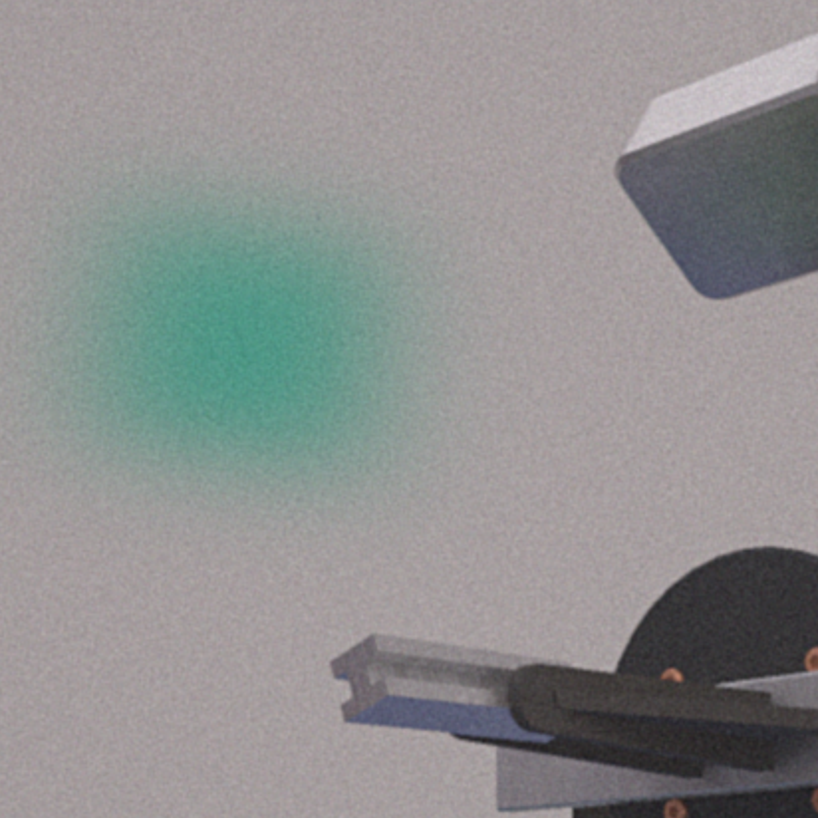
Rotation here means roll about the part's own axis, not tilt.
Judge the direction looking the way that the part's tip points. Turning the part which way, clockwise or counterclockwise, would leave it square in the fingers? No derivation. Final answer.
counterclockwise
